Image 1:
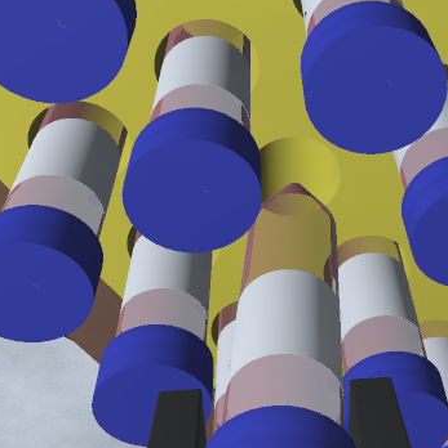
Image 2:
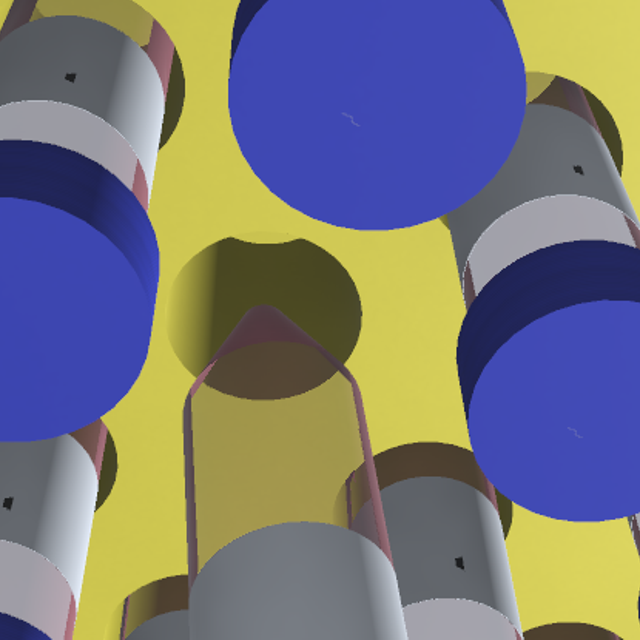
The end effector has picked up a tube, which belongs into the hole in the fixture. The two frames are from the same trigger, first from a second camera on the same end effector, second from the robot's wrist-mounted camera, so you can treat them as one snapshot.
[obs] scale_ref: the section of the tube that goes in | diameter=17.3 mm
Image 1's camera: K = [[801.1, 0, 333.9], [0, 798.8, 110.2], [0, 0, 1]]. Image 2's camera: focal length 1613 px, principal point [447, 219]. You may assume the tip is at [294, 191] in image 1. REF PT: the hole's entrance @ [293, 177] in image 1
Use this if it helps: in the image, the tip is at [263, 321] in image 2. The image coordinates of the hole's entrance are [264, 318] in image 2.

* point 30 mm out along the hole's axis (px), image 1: [301, 266]
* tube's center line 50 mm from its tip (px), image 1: [286, 349]
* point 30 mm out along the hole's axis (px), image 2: [260, 488]
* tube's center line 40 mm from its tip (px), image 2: [293, 596]
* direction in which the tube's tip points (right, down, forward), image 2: [-0.16, -0.52, 0.84]
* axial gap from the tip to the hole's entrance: 3.2 mm
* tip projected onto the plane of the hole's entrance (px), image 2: [263, 306]
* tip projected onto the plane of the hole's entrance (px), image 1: [294, 183]
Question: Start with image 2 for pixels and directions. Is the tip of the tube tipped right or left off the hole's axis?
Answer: left
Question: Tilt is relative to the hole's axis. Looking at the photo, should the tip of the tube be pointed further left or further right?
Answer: It should be pointed further right.
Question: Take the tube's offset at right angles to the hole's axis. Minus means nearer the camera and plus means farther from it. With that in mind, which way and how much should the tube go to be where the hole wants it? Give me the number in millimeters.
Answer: +1.5 mm
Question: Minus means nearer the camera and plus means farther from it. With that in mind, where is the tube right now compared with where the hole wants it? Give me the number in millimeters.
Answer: -1.5 mm
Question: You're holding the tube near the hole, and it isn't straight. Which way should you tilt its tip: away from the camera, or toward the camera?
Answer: away
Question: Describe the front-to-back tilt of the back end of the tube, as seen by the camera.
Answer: Leaning away from the camera
